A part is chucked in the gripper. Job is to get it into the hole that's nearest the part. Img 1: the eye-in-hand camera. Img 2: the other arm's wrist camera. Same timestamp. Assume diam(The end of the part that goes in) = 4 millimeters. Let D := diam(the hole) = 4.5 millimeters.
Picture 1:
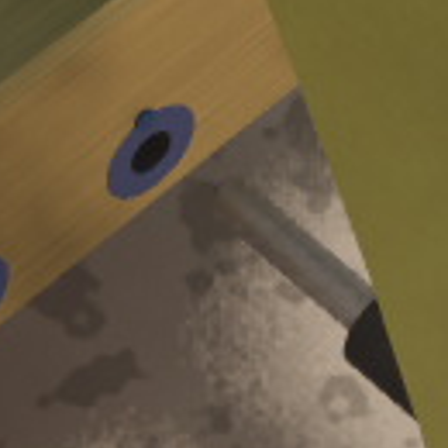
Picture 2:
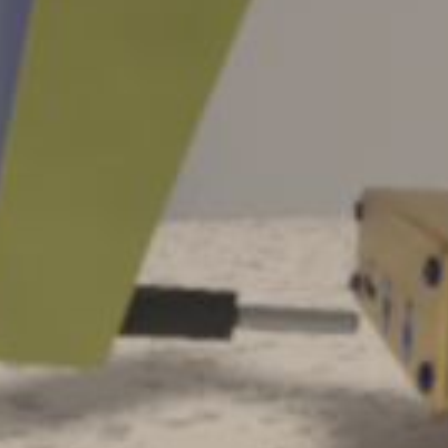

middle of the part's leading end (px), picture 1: (224, 192)
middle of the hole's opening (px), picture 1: (150, 152)
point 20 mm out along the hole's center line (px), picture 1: (319, 307)
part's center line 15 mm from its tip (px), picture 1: (352, 302)
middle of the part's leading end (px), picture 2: (358, 323)
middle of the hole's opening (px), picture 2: (407, 334)
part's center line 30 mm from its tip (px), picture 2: (143, 310)
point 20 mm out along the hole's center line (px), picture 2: (276, 338)
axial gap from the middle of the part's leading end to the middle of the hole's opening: 8.1 mm
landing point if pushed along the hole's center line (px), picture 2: (409, 321)
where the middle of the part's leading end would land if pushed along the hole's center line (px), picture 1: (156, 129)
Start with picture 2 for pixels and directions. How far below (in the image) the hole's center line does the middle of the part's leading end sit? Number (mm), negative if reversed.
-2.0
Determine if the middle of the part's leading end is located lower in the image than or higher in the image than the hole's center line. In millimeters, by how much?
higher, 2.0 mm
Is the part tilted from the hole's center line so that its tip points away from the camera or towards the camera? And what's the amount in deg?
away, 1°
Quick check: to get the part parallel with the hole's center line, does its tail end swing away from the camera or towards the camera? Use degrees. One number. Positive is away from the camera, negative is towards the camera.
1
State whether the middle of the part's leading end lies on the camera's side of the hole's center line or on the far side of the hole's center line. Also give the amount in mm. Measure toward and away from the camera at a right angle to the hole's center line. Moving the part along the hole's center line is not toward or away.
camera's side, 1.5 mm
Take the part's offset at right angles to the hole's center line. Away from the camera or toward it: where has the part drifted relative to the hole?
Toward it
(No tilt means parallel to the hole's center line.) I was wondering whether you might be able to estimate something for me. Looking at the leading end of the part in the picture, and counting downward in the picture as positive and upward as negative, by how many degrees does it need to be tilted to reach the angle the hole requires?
-5°
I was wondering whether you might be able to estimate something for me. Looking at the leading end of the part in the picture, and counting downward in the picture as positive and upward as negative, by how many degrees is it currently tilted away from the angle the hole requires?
+5°
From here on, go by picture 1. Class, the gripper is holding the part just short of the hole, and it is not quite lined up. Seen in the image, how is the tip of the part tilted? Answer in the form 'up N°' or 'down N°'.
down 2°
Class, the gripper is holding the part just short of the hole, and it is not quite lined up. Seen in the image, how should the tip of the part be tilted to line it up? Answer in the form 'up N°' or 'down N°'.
up 2°
